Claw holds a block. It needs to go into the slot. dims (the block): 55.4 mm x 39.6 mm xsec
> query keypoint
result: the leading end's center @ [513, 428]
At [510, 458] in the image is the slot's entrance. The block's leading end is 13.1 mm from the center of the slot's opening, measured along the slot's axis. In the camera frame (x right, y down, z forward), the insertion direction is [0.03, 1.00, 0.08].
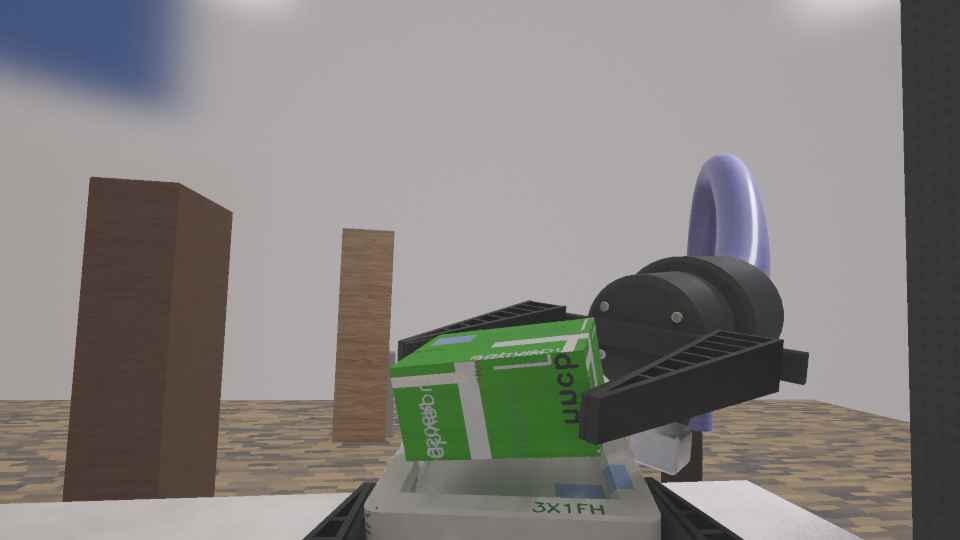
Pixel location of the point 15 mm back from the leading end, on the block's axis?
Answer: [505, 381]
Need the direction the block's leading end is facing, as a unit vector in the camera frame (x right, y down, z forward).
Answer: [0.17, 0.98, 0.07]
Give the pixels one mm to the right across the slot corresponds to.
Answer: 3.0
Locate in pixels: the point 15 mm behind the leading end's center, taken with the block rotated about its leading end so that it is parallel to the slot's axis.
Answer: [512, 381]
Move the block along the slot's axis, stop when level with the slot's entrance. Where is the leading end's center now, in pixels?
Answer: [514, 469]
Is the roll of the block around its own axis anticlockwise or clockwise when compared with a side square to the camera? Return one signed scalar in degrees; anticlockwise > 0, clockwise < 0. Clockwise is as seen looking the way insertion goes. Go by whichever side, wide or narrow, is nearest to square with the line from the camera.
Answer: -17
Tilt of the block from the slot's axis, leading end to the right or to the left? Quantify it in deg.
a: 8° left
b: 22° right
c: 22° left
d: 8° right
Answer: d
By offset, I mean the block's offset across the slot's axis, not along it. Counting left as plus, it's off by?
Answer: -1 mm
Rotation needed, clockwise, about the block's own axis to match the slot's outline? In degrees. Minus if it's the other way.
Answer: -11
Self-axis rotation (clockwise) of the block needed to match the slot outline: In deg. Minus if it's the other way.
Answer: -11
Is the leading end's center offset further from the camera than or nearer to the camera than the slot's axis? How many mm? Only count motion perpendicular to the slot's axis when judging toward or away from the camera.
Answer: 8 mm nearer
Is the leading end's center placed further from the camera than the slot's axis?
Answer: No
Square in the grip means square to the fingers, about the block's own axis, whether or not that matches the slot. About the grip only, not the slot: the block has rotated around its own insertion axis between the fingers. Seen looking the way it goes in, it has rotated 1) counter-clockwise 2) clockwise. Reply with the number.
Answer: 1
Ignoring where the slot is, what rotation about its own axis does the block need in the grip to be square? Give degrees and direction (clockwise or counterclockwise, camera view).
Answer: 25° clockwise
